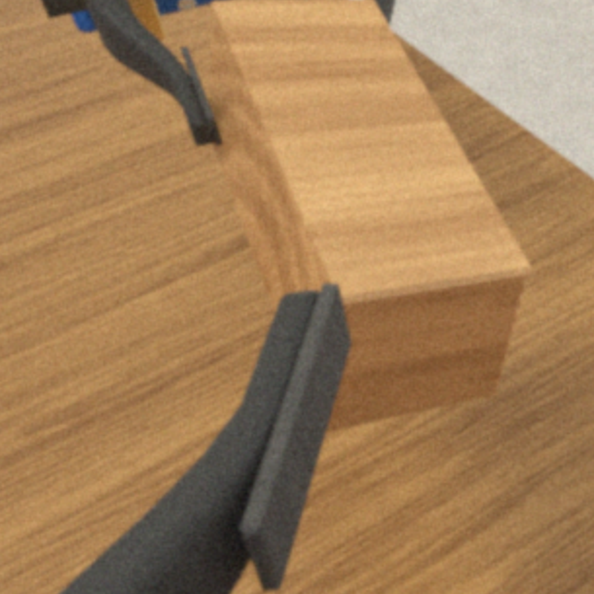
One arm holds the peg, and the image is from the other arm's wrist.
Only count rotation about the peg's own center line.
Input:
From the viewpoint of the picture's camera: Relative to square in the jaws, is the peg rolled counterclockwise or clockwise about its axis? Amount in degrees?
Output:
14.8° clockwise

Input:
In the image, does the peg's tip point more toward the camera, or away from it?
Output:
toward

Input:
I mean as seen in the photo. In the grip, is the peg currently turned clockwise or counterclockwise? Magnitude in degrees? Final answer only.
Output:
14.8° clockwise

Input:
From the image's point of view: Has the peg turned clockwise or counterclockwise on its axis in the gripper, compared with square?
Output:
clockwise
